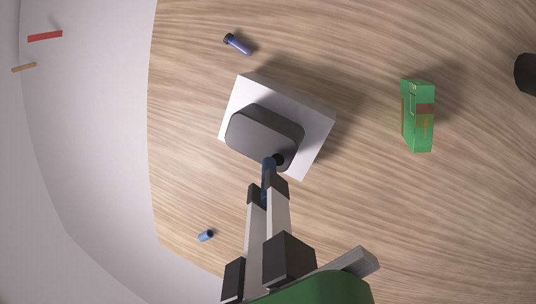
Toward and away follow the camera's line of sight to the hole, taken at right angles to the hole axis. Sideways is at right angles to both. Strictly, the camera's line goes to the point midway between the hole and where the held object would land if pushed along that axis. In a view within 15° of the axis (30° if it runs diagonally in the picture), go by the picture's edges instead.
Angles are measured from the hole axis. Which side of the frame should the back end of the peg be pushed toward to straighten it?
Left
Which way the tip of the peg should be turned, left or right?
It should be turned to the right.
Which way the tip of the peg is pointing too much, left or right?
It points too much to the left.
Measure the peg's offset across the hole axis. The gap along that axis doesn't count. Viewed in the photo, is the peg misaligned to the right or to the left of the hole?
Left
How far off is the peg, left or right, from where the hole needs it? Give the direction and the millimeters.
5 mm left
